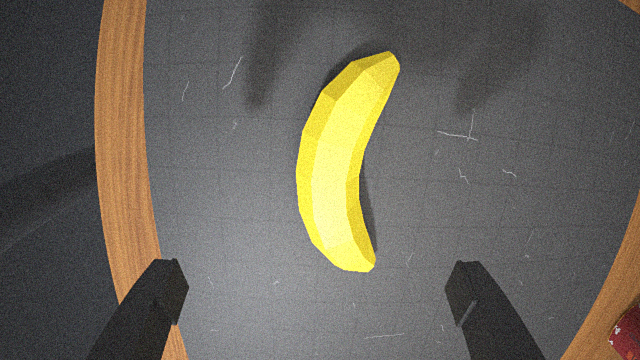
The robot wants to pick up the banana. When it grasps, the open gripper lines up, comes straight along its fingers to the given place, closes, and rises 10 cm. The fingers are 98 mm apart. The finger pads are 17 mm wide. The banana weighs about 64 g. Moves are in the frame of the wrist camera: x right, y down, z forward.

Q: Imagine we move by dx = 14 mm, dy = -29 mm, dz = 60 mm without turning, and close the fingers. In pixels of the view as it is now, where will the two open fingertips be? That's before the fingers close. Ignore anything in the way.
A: (253, 189) and (432, 190)

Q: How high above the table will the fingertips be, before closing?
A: 10 mm

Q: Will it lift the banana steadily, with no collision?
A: Yes.
